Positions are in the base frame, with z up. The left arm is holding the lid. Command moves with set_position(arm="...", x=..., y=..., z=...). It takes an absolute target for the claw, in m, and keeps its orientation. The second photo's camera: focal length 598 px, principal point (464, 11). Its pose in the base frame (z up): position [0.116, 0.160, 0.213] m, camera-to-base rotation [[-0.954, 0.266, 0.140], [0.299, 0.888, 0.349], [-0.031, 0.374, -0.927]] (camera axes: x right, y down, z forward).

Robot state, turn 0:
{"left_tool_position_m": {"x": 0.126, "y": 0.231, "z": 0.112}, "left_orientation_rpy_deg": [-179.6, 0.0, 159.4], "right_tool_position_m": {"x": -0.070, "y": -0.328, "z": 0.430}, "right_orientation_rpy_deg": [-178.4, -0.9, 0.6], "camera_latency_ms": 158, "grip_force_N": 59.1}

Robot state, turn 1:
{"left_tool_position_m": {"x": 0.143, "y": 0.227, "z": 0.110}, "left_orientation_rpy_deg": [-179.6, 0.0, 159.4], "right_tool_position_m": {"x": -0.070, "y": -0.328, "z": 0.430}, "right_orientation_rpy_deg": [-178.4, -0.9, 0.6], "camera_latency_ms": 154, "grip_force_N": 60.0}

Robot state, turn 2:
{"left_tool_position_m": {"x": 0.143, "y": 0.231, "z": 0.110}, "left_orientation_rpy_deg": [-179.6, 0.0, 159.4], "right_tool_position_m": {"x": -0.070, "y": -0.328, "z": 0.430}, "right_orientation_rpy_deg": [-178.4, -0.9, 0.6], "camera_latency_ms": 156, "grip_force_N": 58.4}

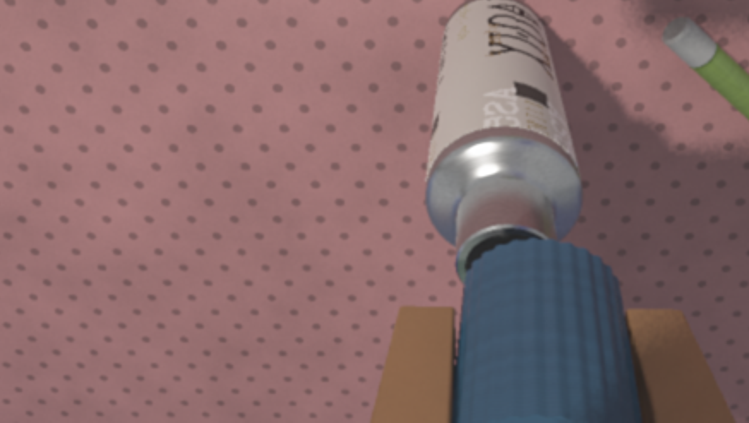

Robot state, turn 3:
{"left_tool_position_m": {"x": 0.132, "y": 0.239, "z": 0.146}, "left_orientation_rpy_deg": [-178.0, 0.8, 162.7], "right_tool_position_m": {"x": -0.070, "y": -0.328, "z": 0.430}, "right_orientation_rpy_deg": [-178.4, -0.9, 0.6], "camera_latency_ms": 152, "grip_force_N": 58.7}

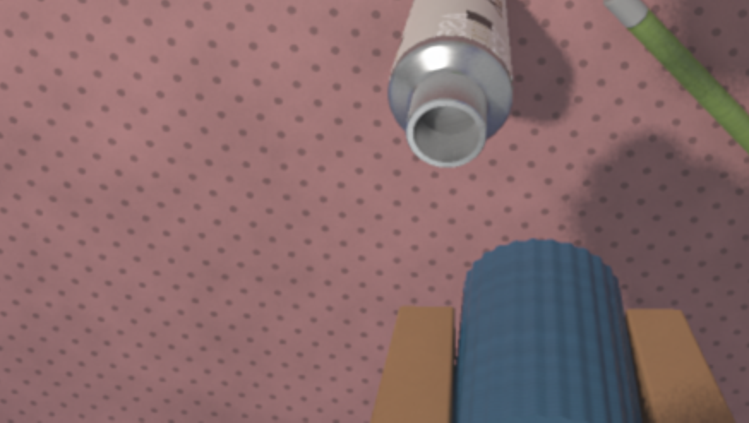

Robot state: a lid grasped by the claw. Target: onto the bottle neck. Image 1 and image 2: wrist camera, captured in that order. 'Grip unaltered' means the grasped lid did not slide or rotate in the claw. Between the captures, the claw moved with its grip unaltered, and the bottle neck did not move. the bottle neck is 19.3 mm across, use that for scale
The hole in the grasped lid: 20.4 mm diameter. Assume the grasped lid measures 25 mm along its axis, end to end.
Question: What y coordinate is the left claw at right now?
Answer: 0.239
